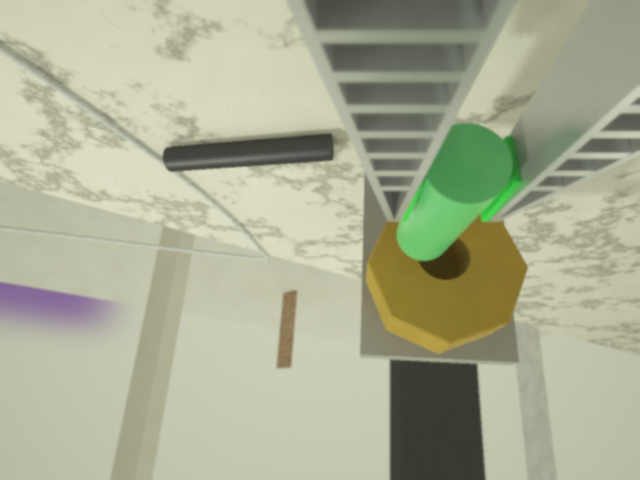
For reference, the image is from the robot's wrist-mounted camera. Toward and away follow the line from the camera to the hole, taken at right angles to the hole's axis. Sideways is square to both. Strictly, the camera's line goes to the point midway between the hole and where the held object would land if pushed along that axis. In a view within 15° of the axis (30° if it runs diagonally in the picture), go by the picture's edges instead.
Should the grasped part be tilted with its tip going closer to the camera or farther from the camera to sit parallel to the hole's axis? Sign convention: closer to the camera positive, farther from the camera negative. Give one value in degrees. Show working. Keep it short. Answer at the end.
Tip at (423, 234)
50 mm back along its center line: (446, 196)
If it were straight, that would be at (445, 174)
The difference has a component of 18.6 px closer to the camera
At about 2.81 px/mm, that's 18.6 / 2.81 = 6.6 mm
Its rear end leans asin(6.6 / 50) = 8° that way, so its tip points farther from the camera
Answer: 8
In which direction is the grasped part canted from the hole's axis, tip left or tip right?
Left
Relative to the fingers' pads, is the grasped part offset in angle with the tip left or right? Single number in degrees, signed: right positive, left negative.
5
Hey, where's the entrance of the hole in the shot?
(443, 254)
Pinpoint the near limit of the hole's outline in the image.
(433, 277)
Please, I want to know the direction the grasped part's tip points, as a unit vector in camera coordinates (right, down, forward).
[0.08, 0.23, 0.97]
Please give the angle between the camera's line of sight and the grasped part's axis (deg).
16 degrees
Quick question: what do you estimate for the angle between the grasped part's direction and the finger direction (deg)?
9 degrees
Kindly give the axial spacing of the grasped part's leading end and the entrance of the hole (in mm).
11.0 mm
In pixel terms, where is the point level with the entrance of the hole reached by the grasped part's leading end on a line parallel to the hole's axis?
(419, 244)
